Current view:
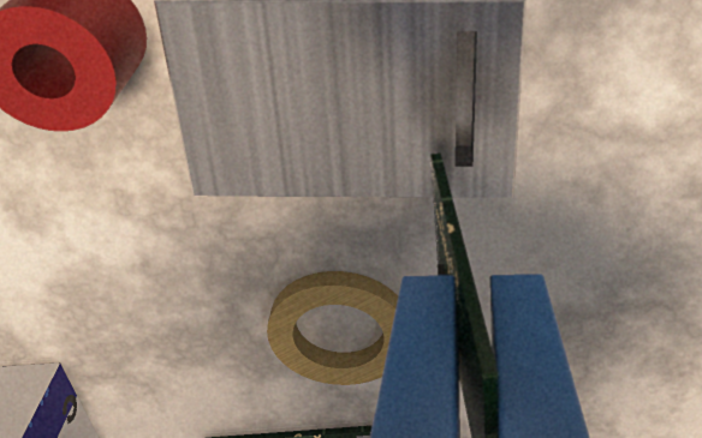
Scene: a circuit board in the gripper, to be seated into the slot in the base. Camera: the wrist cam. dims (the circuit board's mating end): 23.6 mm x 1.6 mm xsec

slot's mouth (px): [465, 102]
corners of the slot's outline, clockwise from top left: [457, 31], [477, 31], [473, 166], [454, 166]
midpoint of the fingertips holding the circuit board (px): [474, 319]
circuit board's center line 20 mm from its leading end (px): [459, 305]
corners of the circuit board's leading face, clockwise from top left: [430, 153], [440, 152], [447, 270], [437, 271]
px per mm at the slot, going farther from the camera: 5.4
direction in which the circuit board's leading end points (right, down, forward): [-0.09, -0.45, 0.89]
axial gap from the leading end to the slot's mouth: 7 mm
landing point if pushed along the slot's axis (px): [438, 186]
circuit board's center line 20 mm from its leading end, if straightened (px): [440, 311]

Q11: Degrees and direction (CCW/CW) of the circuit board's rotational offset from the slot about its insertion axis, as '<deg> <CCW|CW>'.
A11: 3 CCW

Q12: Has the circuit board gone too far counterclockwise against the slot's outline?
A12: Yes

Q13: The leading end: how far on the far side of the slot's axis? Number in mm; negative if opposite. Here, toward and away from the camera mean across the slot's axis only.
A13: +16

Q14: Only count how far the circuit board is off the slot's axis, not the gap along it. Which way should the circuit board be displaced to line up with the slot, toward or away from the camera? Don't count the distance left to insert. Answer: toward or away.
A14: toward

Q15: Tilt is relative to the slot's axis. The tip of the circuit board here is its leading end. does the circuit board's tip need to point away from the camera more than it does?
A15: no

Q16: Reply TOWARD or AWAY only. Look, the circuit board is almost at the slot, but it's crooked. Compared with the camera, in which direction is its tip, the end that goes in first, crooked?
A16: AWAY

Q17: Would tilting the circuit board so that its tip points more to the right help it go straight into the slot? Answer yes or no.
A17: yes

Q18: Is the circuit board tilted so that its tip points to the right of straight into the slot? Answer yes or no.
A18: no
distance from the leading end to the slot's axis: 17 mm
